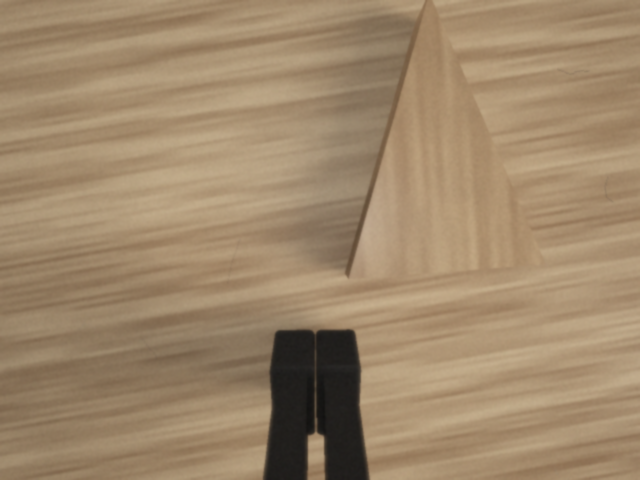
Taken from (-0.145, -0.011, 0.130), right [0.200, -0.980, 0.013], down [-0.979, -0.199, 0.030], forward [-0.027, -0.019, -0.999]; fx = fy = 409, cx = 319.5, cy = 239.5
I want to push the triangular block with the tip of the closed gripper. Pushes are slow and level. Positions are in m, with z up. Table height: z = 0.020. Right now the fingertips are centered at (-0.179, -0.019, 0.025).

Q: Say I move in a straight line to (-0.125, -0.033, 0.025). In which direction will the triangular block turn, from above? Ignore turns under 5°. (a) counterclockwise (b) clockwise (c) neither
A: b

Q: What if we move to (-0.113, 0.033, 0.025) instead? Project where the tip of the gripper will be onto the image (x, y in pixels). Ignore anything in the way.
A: (166, 69)
